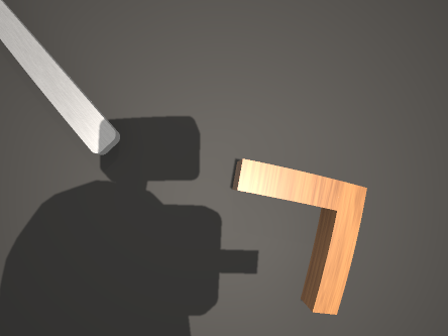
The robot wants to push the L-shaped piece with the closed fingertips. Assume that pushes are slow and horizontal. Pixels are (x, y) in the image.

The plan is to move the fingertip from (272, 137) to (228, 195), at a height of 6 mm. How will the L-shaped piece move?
It slides, and turns counterclockwise by about 20° (seen from above).
